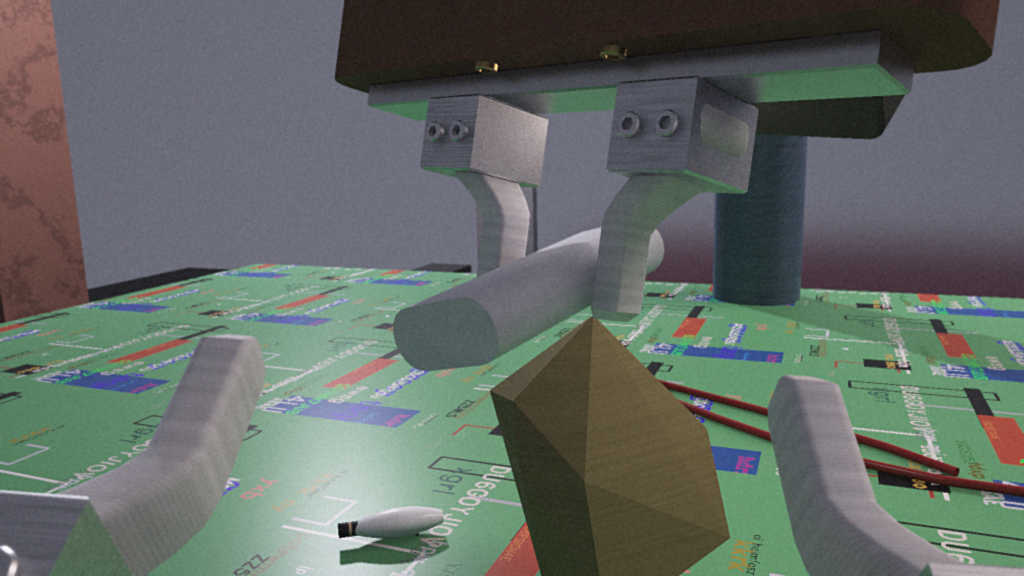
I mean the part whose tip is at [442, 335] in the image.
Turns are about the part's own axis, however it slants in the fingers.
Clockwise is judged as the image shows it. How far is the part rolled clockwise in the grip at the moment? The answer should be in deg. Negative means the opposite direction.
-14
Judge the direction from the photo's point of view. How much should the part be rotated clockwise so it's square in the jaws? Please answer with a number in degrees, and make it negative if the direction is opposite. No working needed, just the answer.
14
